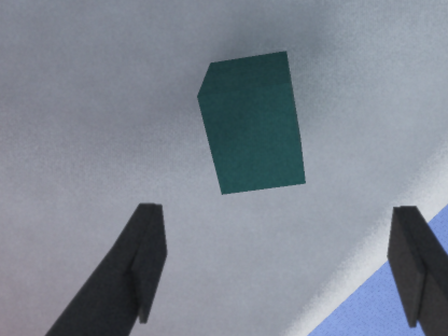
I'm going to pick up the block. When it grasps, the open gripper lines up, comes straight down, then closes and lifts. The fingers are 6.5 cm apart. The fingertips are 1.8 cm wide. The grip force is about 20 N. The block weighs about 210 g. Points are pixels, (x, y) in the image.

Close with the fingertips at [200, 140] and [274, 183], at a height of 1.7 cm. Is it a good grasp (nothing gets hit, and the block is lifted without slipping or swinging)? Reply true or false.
false
